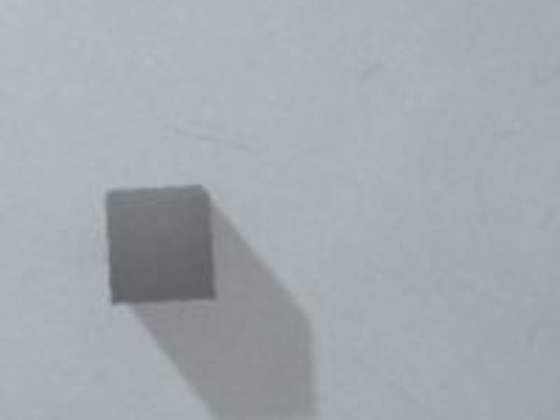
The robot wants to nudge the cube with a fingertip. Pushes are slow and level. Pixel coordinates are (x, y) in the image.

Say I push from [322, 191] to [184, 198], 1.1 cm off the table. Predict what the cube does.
It slides, and turns counterclockwise by about 20° (seen from above).
